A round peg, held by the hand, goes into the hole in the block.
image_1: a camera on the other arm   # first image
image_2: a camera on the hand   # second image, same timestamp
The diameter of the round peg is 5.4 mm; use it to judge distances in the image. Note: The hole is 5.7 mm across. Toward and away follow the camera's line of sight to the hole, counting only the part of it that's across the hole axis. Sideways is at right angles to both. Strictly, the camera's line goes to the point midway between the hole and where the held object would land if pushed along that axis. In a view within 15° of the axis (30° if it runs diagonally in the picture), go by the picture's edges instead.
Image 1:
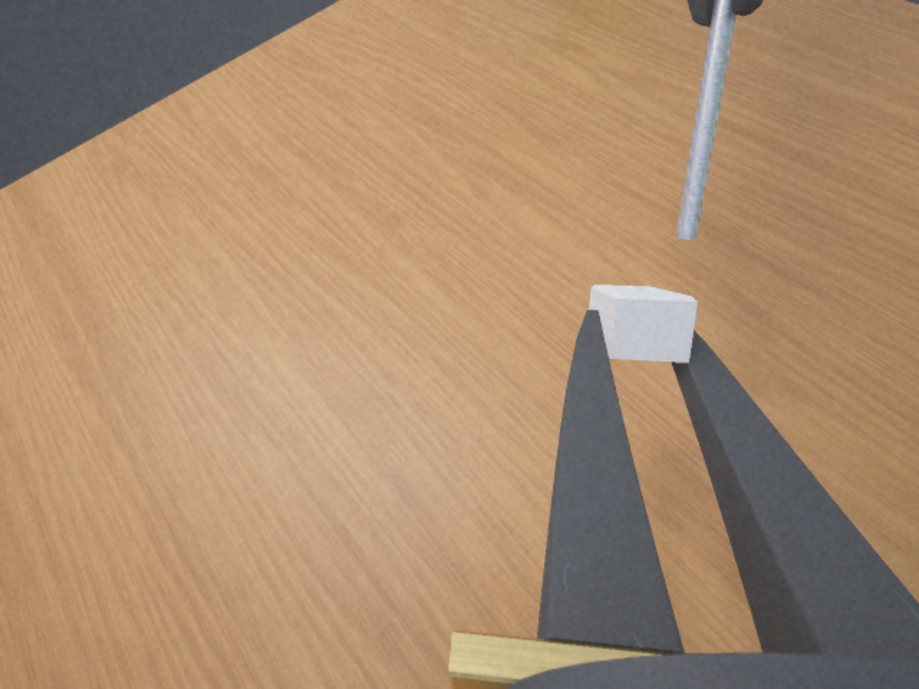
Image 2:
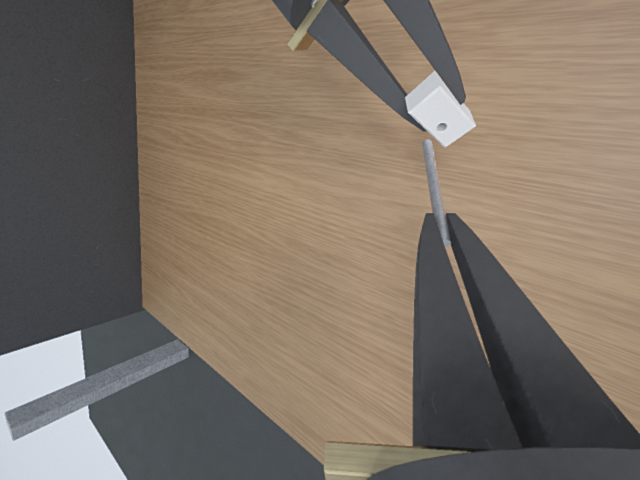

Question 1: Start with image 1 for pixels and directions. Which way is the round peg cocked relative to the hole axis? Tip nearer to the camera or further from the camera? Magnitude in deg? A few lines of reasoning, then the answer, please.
Tip at (685, 239)
50 mm back along its center line: (720, 36)
If it were straight, that would be at (712, 38)
The difference has a component of 1.8 px nearer to the camera
At about 1.79 px/mm, that's 1.8 / 1.79 = 1.0 mm
Its back end leans asin(1.0 / 50) = 1° that way, so its tip points further from the camera
Final answer: Further, 1 degree

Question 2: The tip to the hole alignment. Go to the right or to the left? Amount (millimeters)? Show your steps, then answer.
Tip at (685, 239), hole at (644, 289)
Gap along the axis ≈ 14.7 mm
Pushed straight in, it lands at (678, 292)
Its miss has a component of 34.2 px to the right
Scale that way ≈ 3.7 px/mm
Offset = 34.2 / 3.7 = 9.2 mm
Final answer: Left, 9.2 mm

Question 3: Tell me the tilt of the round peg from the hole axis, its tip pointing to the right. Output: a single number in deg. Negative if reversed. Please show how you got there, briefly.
Tip at (685, 239)
50 mm back along its center line: (720, 36)
If it were straight, that would be at (712, 38)
The difference has a component of 8.1 px to the right
At about 4.54 px/mm, that's 8.1 / 4.54 = 1.8 mm
Its back end leans asin(1.8 / 50) = 2° that way, so its tip points to the left
Final answer: -2

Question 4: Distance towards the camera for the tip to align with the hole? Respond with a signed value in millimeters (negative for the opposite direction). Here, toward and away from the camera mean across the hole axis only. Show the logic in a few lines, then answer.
Image 1: tip at (685, 239), hole at (644, 289)
Image 2: tip at (426, 143), hole at (441, 127)
Let g be the gap along the axis, d the offset away from image 1's camera, and s the offset to the right in image 1
s ≈ 9.2 mm
In image 1 it looks 14.3 mm out along the axis: 1.0 g + 0.07 d = 14.3
In image 2 it looks 4.9 mm out along the axis: 0.6 g + 0.8 d + 0.02 s = 4.9
Solving: g = 14.7 mm, d = -5.1 mm
Final answer: -5.1
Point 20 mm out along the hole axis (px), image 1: (652, 221)
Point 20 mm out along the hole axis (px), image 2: (448, 149)
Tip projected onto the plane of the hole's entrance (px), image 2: (423, 127)

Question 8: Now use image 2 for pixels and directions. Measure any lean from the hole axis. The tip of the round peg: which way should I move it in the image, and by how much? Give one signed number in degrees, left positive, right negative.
2°

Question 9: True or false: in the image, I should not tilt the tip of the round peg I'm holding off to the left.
False
